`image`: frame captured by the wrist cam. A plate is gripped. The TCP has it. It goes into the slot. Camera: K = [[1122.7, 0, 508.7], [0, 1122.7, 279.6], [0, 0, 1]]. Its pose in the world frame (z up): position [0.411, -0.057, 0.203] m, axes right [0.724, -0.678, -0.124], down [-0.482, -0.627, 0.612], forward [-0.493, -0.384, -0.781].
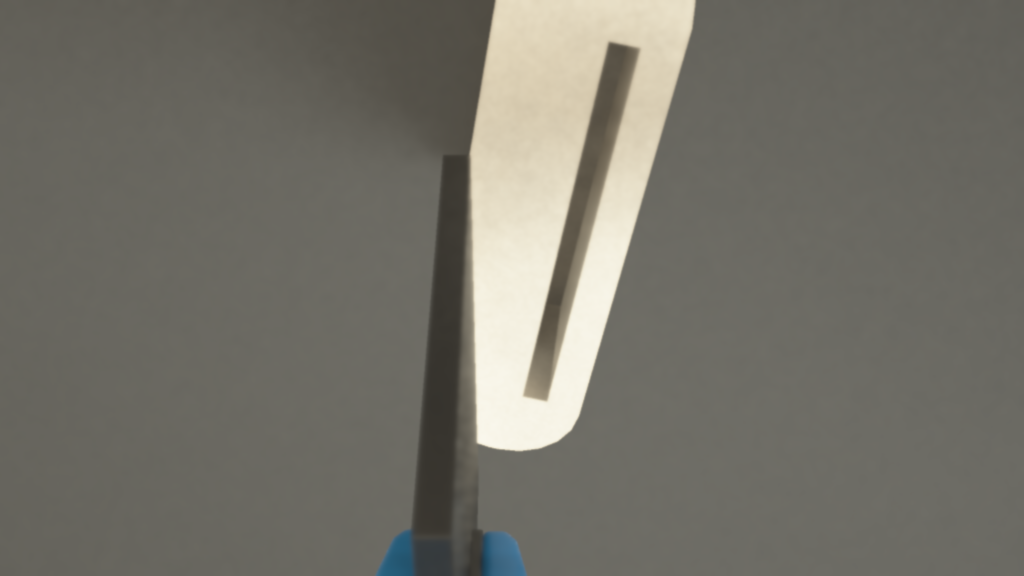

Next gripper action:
Swing the plate's back end 7.2 degrees to the left, pivoting on its leading end. Twist it 9.3 degrees clockwise, as seen from its back end. Shift the plate 12.8 mm to the right and 14.4 mm nearer to the camera. Then push it straight in.

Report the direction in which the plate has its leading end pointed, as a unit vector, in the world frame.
[-0.08, 0.10, -0.99]

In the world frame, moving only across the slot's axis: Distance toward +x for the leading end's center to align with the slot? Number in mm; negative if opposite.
19.2

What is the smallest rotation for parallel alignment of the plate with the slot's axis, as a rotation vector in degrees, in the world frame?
[-6, -5, 0]

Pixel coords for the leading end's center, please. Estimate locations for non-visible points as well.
[463, 337]

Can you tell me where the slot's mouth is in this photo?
[574, 243]

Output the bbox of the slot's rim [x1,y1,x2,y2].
[522, 41, 640, 401]

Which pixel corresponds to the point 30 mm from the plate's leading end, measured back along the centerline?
[455, 503]

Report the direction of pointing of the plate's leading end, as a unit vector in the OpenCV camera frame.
[0.00, -0.63, 0.78]

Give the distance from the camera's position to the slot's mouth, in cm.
15.5 cm

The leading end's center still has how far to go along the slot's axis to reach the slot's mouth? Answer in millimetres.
7.2 mm

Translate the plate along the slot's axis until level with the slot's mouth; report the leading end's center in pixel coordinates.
[470, 305]
